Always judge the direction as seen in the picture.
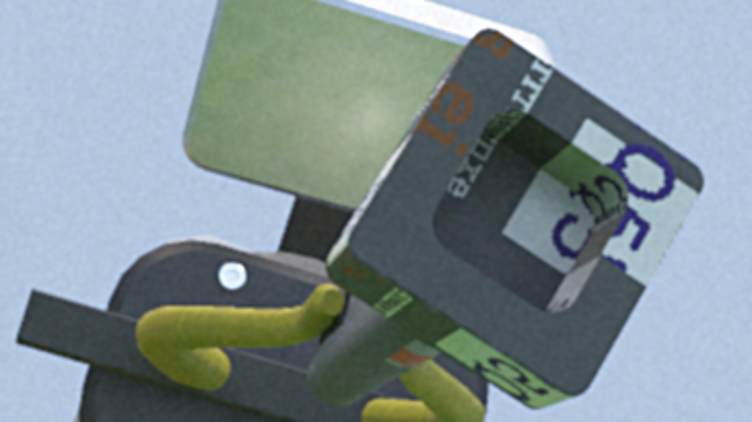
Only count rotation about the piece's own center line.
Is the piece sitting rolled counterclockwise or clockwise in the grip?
clockwise
